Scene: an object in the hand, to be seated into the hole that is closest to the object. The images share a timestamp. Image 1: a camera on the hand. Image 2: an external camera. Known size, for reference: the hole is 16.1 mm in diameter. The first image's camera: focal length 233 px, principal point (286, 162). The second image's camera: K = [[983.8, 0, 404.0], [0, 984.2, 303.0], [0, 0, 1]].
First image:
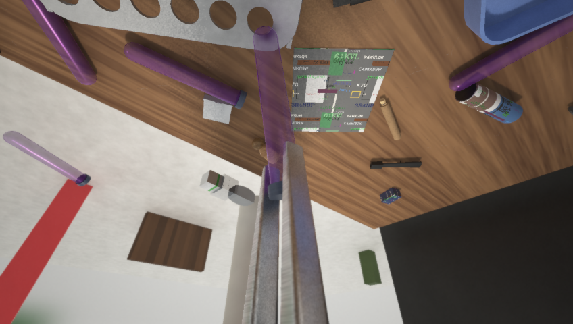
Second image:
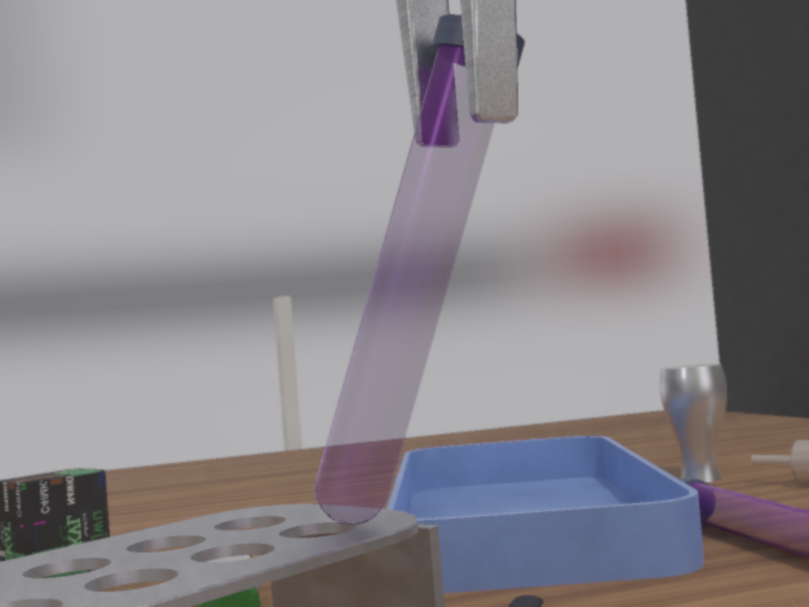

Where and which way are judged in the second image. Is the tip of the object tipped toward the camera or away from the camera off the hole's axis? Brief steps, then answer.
If it were straight, the object would be seen about 80° from end-on
It's seen about 75° from end-on
Its tail end leans 80 - 75 = 5° toward the camera, so its tip points away from the camera
Final answer: Away
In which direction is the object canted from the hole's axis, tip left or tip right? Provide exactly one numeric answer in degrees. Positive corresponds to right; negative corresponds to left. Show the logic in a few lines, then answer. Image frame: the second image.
Tip at (342, 522)
50 mm back along its center line: (408, 290)
If it were straight, that would be at (323, 282)
The difference has a component of 82.5 px right
At about 4.8 px/mm, that's 82.5 / 4.8 = 17.2 mm
Its tail end leans asin(17.2 / 50) = 20° that way, so its tip points left
Final answer: -20
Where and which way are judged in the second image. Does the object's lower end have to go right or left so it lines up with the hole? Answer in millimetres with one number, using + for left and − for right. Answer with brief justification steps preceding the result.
Tip at (342, 522), hole at (317, 529)
Gap along the axis ≈ 1.3 mm
Pushed straight in, it lands at (342, 528)
Its miss has a component of 24.9 px right
Scale that way ≈ 4.83 px/mm
Offset = 24.9 / 4.83 = 5.2 mm
Final answer: +5.2
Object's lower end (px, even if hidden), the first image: (264, 30)
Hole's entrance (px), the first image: (260, 21)
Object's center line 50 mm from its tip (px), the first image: (274, 99)
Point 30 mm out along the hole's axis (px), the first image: (256, 45)
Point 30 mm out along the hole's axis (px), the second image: (306, 385)
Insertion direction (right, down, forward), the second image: [0.08, 1.00, -0.04]
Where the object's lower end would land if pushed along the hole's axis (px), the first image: (264, 29)
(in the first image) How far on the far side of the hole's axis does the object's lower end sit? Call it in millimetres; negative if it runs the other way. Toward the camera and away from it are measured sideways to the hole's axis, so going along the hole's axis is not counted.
+4.0
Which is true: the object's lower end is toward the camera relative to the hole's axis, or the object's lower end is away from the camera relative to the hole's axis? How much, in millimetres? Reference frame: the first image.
Away, 4.0 mm
